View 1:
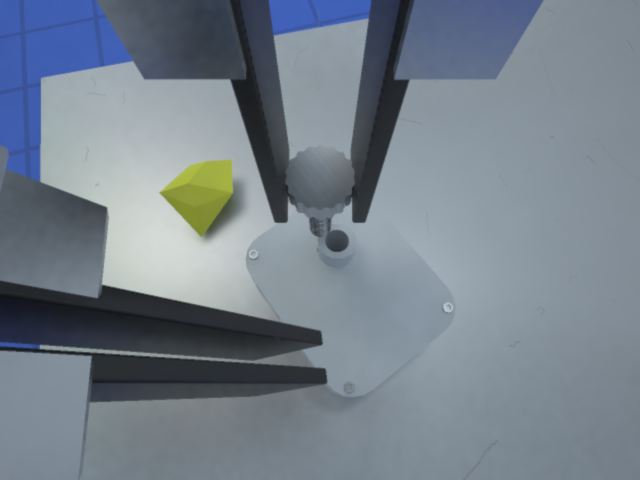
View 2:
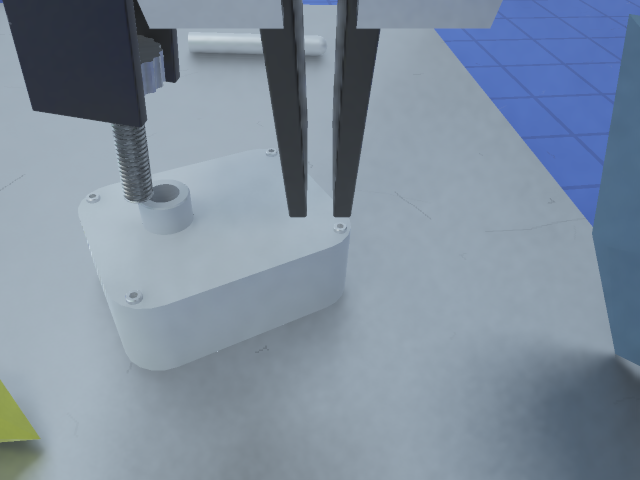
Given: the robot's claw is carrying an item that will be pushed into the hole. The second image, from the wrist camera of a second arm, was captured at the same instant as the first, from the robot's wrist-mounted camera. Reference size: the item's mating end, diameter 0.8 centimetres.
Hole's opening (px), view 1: (337, 240)
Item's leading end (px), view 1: (320, 226)
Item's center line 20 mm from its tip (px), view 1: (320, 205)
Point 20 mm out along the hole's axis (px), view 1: (339, 218)
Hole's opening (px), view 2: (163, 193)
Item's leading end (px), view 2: (138, 195)
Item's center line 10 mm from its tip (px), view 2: (134, 163)
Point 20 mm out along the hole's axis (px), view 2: (151, 129)
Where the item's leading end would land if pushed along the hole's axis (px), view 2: (140, 204)
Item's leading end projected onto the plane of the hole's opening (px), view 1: (320, 230)
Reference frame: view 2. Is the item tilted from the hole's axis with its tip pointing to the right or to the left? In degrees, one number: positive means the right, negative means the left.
-3
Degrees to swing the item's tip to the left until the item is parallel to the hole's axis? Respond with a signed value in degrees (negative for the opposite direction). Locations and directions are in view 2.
-3
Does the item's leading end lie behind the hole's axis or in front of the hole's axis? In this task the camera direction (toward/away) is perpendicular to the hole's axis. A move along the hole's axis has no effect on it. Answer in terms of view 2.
In front
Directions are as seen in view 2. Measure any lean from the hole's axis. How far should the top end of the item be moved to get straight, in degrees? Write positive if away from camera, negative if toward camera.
+2°
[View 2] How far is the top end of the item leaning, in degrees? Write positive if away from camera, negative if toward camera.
-2°
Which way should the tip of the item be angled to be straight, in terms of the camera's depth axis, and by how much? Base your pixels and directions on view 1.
Toward the camera, 4°
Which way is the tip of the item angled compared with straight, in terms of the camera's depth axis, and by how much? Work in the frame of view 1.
Away from the camera, 4°
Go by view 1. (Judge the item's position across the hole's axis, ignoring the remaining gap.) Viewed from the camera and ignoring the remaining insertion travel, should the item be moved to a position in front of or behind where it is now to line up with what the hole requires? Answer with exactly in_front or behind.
in_front
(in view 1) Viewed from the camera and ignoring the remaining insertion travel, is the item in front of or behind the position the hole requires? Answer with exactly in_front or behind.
behind
